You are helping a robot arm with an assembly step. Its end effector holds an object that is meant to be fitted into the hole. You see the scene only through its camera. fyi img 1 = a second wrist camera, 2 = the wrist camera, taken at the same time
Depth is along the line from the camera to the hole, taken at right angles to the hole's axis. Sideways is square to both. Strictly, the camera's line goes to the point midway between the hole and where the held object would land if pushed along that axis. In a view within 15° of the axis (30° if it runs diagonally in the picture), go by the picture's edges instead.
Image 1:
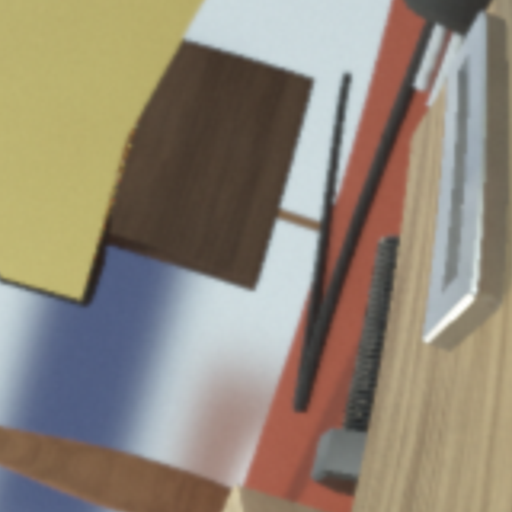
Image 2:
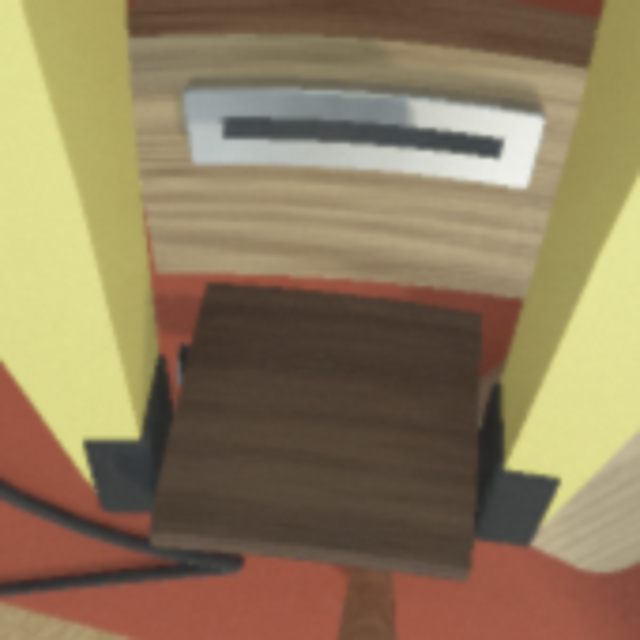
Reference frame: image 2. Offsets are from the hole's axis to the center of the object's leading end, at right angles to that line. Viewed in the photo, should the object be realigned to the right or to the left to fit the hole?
Right
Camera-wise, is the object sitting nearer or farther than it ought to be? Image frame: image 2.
farther
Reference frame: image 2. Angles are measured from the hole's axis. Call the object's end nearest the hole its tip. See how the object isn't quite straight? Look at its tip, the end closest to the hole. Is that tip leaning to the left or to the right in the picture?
Right
